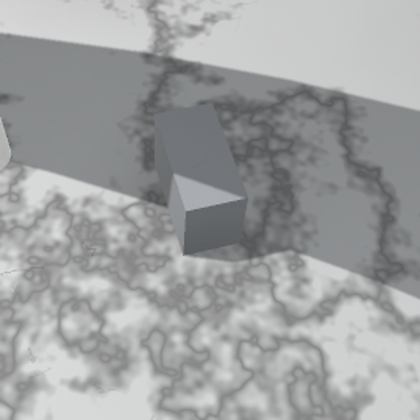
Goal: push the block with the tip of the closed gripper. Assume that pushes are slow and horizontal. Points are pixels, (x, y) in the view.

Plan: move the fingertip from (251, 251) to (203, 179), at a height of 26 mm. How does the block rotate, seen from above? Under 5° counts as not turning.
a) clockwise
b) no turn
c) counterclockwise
b
